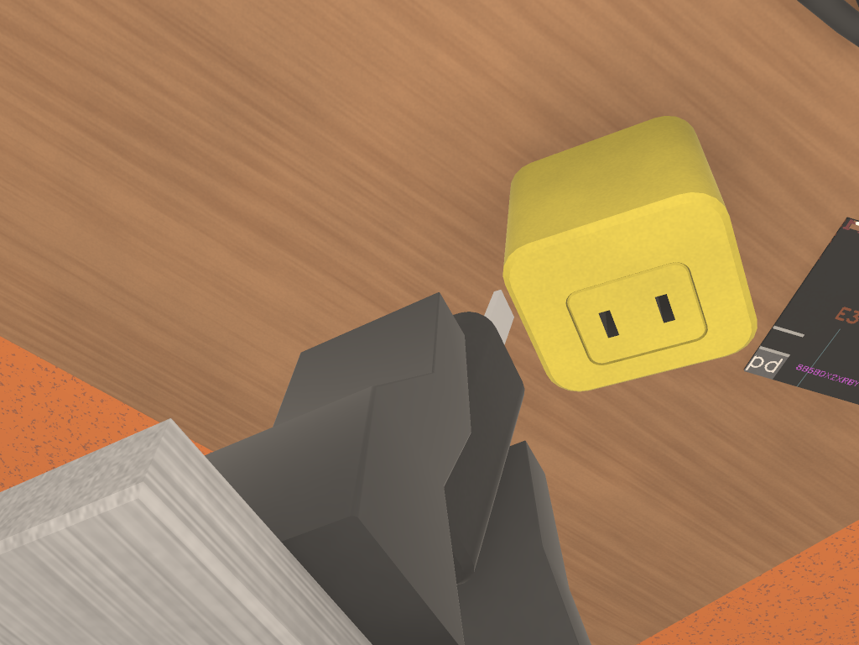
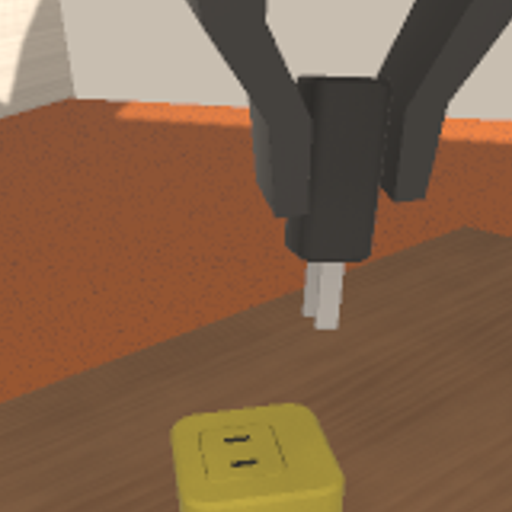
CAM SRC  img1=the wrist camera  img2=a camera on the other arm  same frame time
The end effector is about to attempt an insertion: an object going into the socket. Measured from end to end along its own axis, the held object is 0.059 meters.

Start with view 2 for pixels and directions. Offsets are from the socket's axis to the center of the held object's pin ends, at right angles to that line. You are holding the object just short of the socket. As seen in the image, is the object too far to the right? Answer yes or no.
Yes

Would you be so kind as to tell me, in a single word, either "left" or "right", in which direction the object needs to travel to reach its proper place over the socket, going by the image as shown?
left

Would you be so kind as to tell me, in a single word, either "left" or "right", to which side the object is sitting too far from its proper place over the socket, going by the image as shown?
right

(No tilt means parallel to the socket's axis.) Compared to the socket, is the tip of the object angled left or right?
Left.

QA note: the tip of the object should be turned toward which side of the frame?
Right

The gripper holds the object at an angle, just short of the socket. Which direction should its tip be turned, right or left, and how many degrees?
Right, 5 degrees

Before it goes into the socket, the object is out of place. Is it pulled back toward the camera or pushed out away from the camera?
Pushed out

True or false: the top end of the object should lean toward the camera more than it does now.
True

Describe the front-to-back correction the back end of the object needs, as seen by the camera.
Leaning toward the camera
